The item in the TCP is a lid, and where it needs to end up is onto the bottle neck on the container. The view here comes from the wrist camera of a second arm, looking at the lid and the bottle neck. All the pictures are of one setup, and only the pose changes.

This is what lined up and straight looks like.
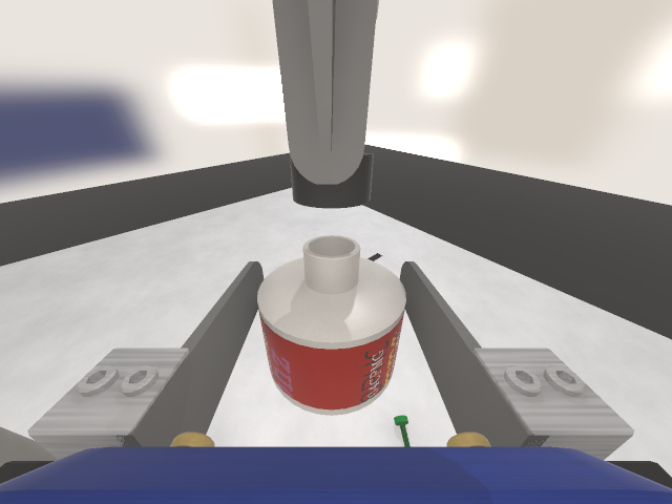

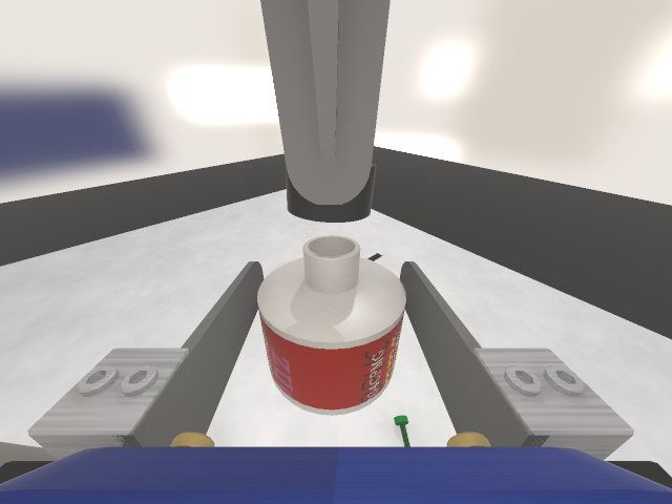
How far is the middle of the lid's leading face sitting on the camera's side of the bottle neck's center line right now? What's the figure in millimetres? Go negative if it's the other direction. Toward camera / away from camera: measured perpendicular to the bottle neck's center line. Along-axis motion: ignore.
7.6
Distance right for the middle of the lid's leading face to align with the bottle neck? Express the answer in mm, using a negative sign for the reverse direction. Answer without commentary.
1.0
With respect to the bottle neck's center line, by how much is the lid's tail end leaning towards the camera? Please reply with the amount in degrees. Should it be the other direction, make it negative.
0.3
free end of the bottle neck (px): (331, 245)
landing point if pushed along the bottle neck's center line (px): (329, 253)
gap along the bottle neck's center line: 17.1 mm

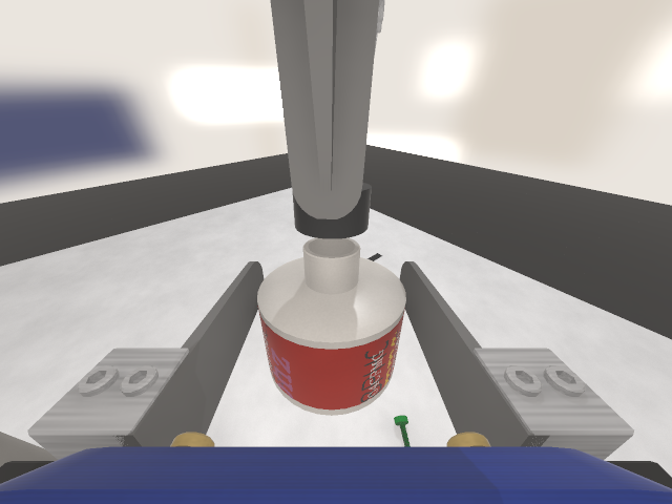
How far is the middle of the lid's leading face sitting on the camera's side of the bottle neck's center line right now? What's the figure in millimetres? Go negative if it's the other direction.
0.1
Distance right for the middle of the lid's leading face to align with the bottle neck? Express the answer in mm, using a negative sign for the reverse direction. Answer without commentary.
0.1
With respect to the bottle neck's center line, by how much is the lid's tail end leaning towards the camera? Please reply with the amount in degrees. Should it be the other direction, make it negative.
0.0
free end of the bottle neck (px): (331, 245)
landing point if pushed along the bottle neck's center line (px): (331, 245)
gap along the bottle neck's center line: 8.7 mm

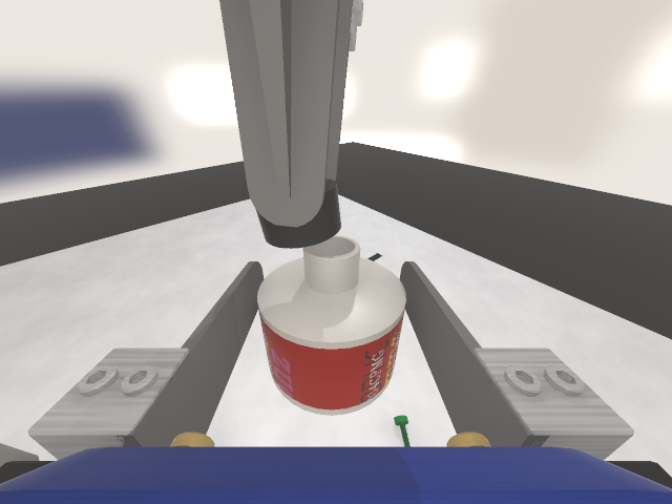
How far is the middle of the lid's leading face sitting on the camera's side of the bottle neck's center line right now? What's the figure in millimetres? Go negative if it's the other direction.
4.3
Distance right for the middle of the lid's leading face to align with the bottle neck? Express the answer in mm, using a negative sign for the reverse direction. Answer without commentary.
10.9
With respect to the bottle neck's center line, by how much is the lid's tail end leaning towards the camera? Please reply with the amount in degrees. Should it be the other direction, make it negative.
3.9
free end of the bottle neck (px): (331, 245)
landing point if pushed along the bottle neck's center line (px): (304, 250)
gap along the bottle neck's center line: 8.7 mm

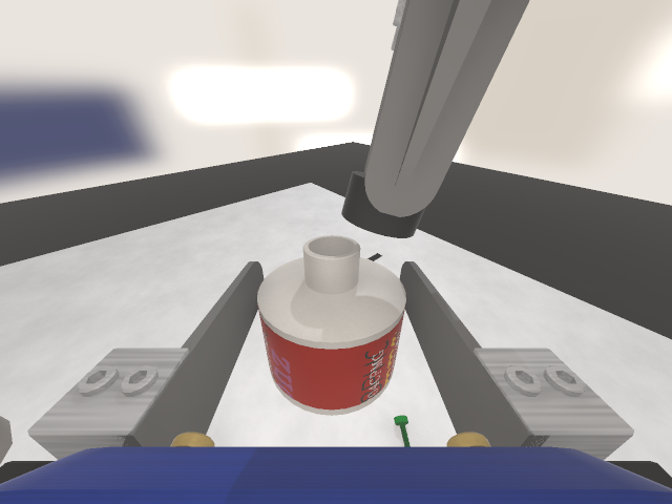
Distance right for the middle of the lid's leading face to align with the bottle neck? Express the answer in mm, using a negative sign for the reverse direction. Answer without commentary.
-17.7
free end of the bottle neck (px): (331, 245)
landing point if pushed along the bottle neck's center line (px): (374, 247)
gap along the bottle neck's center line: 10.5 mm

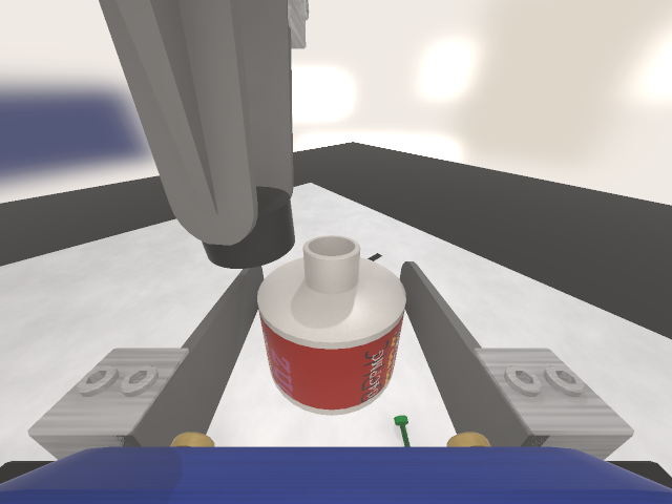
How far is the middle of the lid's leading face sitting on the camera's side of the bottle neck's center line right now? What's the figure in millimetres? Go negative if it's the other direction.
9.2
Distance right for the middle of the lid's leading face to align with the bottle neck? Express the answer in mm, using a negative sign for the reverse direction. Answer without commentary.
28.9
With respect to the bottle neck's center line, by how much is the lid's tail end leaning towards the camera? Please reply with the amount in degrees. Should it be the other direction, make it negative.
7.0
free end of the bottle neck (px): (331, 245)
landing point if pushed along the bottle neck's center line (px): (256, 261)
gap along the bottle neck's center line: 6.8 mm

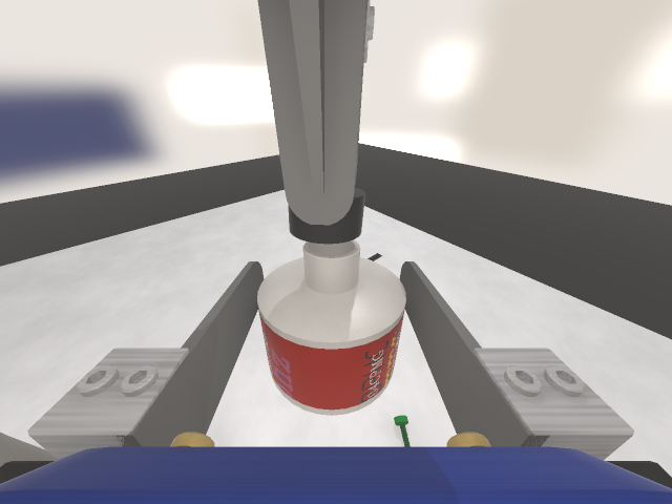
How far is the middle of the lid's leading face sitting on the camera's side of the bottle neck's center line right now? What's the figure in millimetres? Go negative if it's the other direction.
-0.5
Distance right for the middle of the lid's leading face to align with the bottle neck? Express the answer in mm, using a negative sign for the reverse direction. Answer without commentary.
2.4
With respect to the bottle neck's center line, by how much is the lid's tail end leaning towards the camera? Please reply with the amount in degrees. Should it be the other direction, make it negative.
0.1
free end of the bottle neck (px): (331, 245)
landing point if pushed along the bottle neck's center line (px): (325, 245)
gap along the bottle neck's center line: 6.7 mm

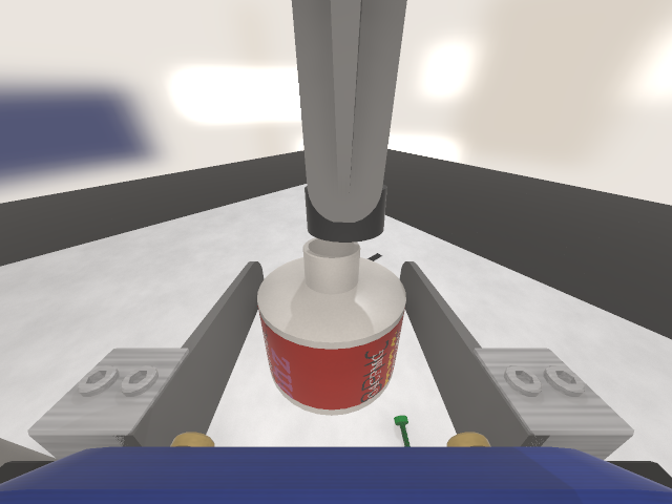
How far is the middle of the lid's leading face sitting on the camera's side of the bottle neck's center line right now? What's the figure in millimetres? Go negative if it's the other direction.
3.7
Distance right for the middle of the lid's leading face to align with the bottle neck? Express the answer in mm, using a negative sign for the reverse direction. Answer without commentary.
-5.3
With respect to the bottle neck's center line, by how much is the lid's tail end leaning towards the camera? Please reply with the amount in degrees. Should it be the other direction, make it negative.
-1.0
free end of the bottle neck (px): (331, 245)
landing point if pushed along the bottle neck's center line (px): (344, 249)
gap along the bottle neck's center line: 8.8 mm
